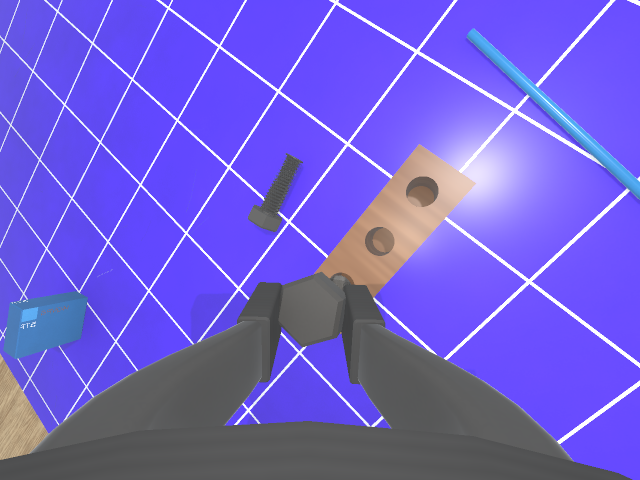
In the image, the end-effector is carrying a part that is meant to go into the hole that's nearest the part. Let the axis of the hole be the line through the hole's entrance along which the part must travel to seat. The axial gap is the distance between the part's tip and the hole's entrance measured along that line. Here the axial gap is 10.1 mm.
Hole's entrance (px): [341, 286]
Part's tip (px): [339, 288]
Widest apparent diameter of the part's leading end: 26 px
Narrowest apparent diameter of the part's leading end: 25 px
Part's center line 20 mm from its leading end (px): [328, 296]
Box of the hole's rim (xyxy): [327, 272, 354, 300]
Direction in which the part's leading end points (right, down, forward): [0.27, 0.03, 0.96]
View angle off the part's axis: 14°
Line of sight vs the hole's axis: 18°
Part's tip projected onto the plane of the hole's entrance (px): [344, 284]
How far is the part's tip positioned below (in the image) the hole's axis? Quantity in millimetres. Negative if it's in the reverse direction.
-1.0
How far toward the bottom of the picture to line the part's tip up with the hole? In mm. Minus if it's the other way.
1.0
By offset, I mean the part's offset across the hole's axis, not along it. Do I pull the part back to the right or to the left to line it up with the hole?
left
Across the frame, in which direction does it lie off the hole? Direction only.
right
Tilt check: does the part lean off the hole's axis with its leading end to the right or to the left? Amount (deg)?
Left, 3°
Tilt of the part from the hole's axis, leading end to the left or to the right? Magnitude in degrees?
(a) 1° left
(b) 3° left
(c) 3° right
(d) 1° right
b
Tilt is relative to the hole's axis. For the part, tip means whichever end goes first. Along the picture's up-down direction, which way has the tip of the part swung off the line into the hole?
Downward
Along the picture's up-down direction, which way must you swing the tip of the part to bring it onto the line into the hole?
Upward
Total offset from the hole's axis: 1.9 mm
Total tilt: 4°
